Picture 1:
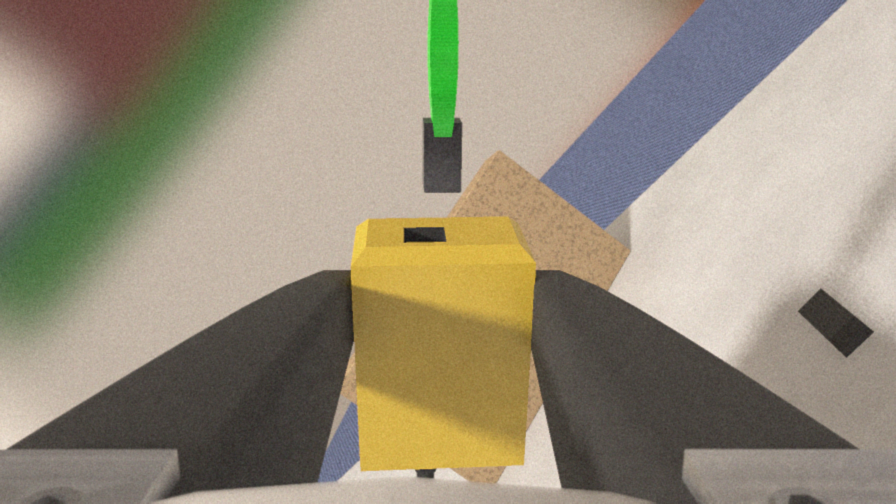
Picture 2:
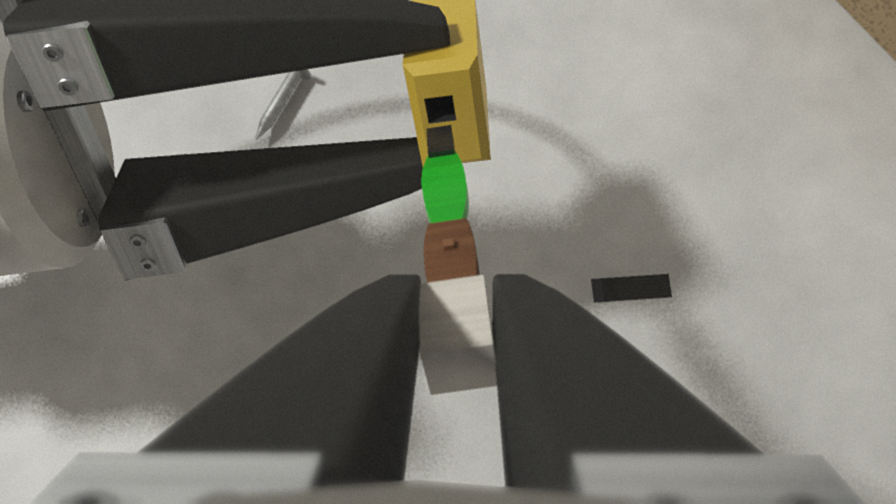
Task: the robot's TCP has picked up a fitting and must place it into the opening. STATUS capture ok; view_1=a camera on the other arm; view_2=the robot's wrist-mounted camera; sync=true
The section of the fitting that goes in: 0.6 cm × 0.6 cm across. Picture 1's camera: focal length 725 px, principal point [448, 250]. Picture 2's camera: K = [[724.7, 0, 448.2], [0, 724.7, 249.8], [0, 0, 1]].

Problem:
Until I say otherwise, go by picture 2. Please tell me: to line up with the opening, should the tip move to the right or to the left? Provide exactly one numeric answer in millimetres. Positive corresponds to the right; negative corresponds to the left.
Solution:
-0.3
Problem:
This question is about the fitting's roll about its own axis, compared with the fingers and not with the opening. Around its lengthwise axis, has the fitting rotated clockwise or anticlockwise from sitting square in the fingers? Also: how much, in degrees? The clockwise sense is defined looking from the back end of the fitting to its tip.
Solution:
7.5° anticlockwise
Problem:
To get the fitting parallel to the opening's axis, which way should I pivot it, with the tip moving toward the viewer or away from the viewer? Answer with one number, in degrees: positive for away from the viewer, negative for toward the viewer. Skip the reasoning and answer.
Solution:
-0.3
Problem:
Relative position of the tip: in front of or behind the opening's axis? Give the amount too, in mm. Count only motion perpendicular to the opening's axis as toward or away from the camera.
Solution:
2.8 mm behind
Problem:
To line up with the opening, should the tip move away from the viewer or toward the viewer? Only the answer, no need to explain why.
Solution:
toward
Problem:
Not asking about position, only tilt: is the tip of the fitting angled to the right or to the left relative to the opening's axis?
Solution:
left
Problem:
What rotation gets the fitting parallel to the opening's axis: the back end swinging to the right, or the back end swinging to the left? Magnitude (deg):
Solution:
3.6° left
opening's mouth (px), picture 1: [424, 234]
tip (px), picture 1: [441, 188]
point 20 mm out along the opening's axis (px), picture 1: [423, 117]
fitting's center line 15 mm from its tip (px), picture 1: [442, 96]
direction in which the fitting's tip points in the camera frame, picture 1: [-0.01, 0.95, 0.32]
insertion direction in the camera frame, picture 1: [-0.01, 0.92, 0.38]
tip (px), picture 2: [440, 136]
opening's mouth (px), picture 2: [440, 109]
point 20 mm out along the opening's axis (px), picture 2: [438, 153]
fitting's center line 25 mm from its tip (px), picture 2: [445, 197]
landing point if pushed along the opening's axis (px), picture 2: [441, 119]
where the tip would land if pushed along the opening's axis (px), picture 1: [441, 234]
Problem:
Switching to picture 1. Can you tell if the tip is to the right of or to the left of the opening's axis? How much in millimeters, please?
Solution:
2.9 mm right
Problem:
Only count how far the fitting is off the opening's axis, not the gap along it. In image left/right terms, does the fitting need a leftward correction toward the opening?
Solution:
Yes
